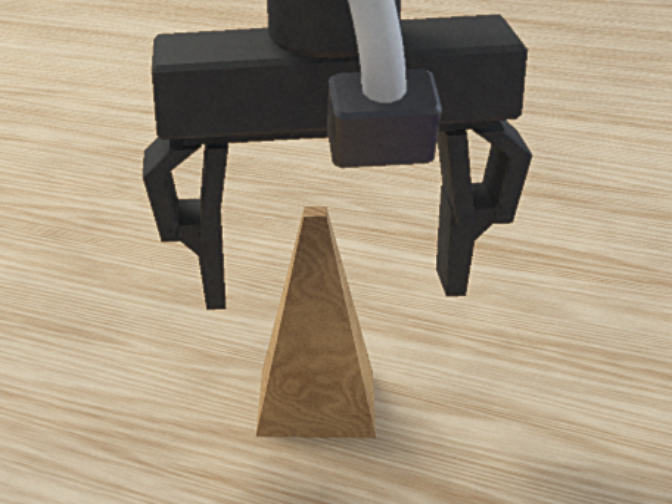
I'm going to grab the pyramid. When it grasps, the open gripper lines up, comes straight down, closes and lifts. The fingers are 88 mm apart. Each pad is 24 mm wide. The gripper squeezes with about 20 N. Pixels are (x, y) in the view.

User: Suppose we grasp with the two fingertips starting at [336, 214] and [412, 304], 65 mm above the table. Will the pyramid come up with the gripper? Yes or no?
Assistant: No
